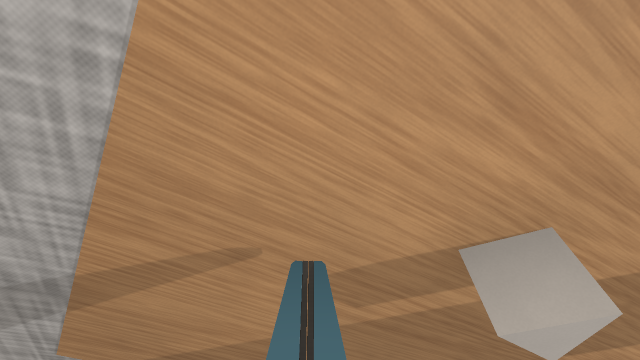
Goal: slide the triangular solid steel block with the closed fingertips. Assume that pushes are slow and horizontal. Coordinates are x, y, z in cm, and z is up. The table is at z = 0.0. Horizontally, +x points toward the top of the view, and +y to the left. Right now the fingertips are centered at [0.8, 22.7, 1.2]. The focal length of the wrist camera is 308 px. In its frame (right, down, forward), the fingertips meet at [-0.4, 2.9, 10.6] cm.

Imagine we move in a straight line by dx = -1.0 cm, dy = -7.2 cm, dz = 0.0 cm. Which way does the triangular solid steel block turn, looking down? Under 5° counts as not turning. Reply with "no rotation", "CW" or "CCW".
no rotation
